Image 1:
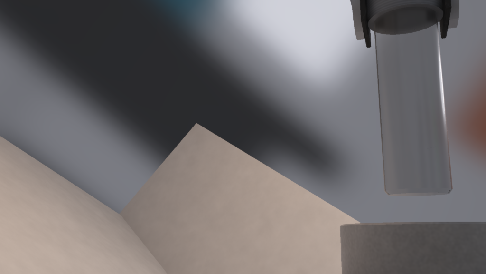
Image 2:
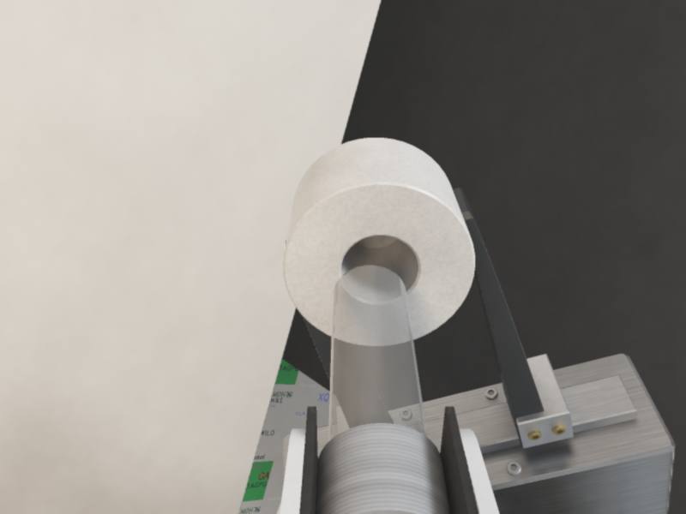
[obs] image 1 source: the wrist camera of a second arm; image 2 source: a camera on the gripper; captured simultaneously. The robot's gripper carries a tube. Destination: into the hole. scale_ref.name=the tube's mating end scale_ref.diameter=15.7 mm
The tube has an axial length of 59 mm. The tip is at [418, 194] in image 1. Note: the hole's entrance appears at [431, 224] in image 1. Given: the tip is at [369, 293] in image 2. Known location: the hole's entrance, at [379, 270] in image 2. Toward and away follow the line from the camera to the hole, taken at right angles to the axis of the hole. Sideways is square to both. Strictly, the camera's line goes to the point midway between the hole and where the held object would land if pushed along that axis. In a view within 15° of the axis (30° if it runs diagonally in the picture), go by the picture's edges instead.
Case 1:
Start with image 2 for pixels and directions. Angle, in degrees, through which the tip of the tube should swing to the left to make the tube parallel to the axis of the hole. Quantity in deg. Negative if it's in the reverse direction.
0

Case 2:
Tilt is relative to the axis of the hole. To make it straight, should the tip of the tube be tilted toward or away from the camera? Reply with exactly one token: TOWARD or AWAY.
AWAY

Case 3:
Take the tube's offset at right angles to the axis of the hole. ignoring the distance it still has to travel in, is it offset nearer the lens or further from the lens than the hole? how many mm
further from the lens, 1 mm

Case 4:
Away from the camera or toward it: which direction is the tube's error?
Away from the camera.

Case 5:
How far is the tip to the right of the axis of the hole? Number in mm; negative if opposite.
-3

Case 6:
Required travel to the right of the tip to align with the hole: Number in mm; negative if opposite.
+3
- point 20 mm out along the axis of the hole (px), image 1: [425, 143]
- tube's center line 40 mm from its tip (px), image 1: [406, 39]
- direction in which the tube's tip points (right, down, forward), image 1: [0.01, 0.98, -0.18]
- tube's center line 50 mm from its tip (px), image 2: [380, 492]
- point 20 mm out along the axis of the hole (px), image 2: [385, 324]
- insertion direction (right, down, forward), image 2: [0.00, -0.50, 0.87]
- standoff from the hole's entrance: 7 mm
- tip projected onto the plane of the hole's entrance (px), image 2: [368, 275]
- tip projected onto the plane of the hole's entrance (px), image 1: [420, 224]
